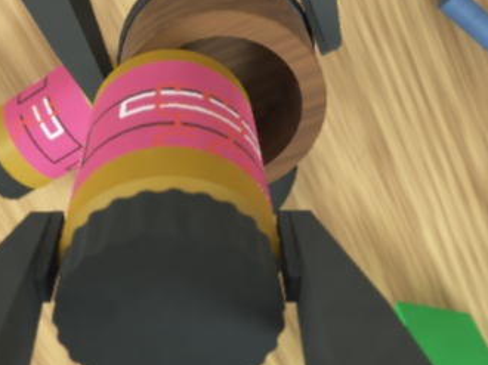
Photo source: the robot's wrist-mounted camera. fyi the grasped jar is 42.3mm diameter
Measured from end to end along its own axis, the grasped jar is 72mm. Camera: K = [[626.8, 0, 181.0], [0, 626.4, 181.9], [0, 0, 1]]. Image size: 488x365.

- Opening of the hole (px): (220, 112)
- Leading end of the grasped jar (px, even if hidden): (171, 121)

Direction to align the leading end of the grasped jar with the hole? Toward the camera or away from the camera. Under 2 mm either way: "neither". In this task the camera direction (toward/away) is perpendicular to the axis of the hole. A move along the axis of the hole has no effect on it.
neither
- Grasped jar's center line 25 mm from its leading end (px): (171, 173)

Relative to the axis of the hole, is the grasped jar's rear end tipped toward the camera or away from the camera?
Toward

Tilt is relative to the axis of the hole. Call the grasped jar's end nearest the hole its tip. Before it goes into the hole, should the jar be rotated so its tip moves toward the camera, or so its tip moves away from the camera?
It should be rotated so its tip moves toward the camera.
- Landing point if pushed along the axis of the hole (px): (172, 116)
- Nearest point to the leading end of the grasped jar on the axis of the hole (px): (220, 117)
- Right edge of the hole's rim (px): (302, 110)
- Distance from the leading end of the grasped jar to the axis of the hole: 12.9 mm
